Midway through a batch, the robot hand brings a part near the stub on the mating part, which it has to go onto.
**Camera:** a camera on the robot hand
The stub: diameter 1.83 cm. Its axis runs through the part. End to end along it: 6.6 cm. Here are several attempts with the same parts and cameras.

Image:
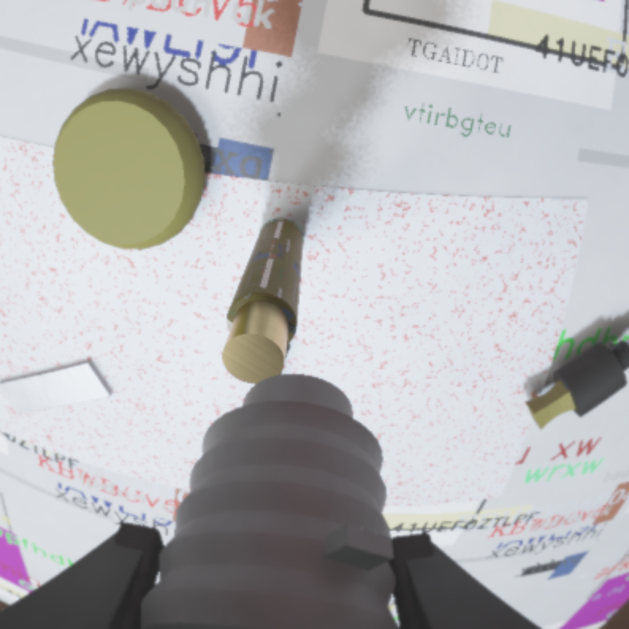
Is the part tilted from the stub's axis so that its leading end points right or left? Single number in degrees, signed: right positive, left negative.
2
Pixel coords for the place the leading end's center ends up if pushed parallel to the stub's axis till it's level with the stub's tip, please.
(300, 364)

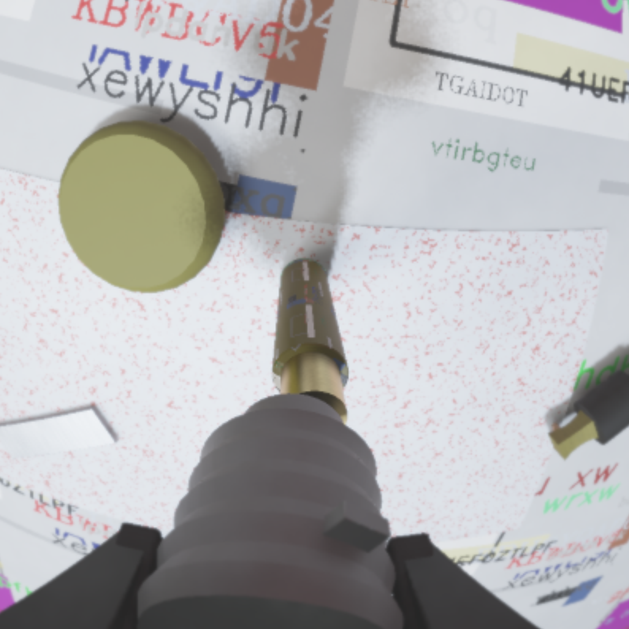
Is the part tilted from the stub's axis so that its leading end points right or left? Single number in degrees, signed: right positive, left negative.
3
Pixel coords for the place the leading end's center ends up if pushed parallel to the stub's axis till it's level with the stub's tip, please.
(291, 417)

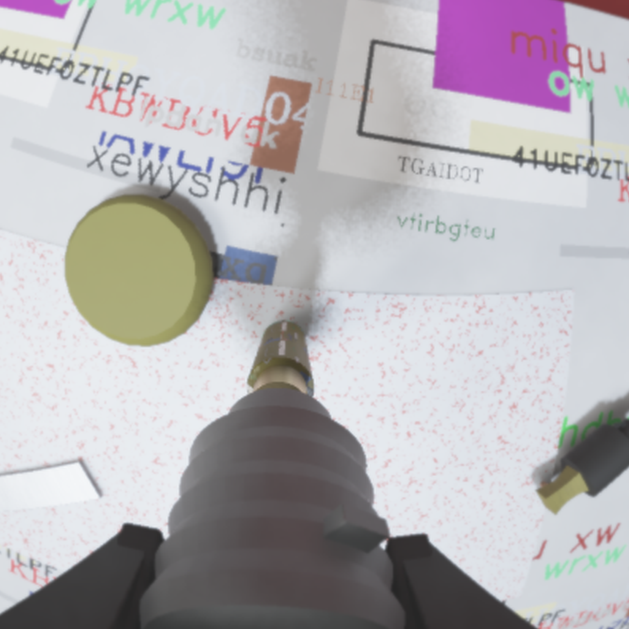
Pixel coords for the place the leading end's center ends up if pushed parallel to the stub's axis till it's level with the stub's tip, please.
(281, 398)

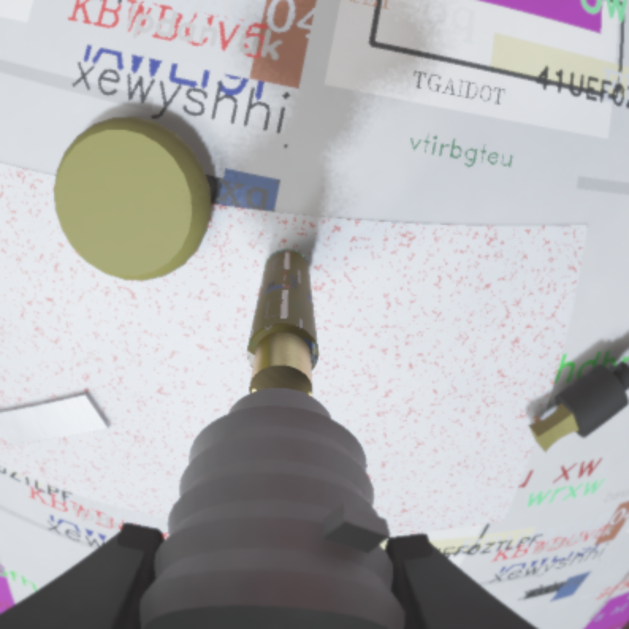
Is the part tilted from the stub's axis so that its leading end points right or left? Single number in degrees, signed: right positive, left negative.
0
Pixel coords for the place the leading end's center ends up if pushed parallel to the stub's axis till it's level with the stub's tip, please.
(281, 390)

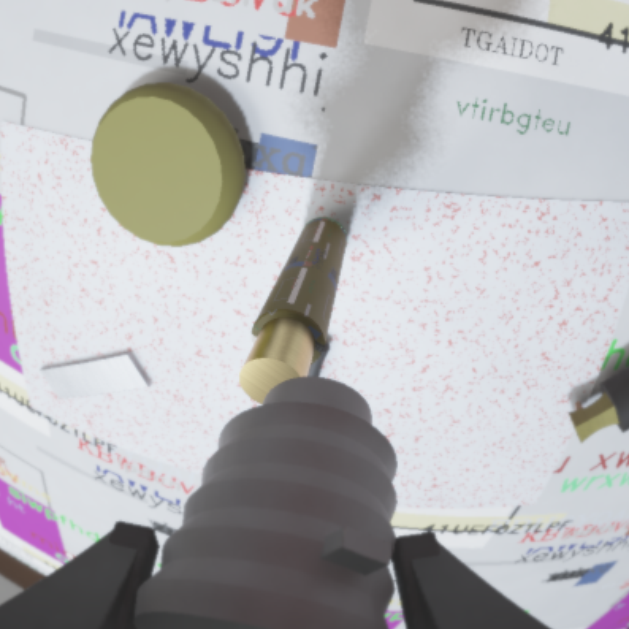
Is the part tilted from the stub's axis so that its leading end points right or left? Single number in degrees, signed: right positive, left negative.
0
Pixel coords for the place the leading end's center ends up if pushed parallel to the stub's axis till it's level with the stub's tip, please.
(324, 382)

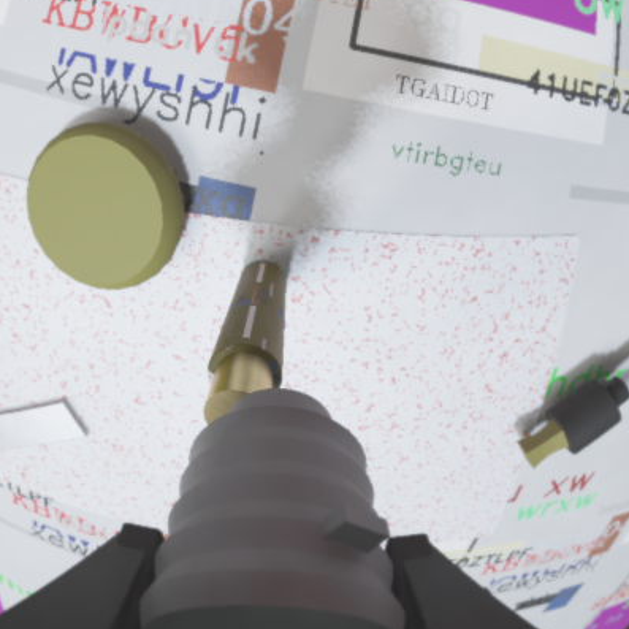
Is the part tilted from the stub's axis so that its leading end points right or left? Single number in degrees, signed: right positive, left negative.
0
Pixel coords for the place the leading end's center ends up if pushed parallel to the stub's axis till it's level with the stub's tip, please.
(280, 408)

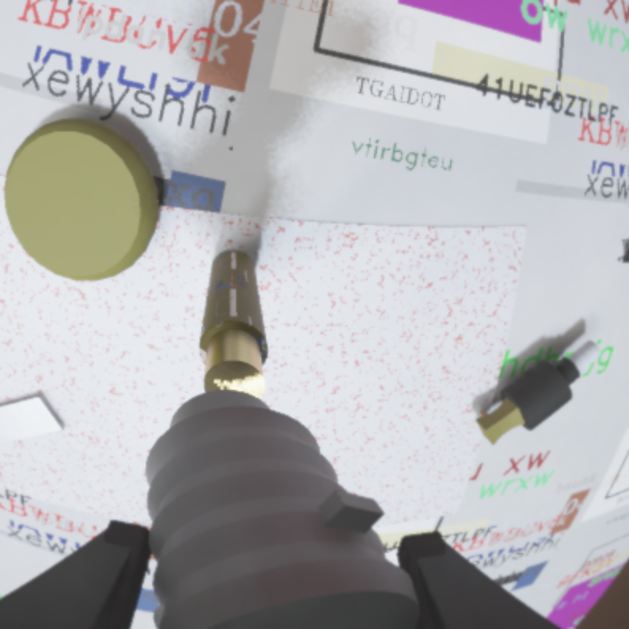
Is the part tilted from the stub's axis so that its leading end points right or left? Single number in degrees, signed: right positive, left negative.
-9
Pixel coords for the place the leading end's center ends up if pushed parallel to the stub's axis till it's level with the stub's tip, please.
(224, 382)

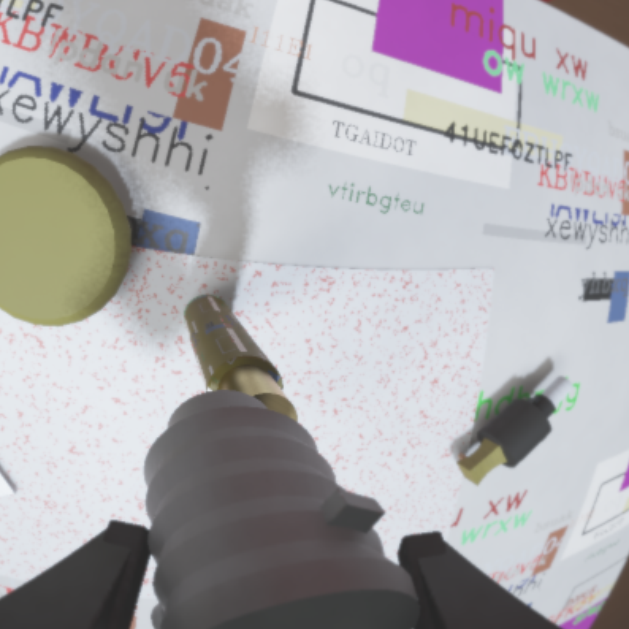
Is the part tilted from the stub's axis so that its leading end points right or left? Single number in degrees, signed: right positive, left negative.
3
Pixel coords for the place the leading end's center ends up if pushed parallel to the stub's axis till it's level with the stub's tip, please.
(217, 421)
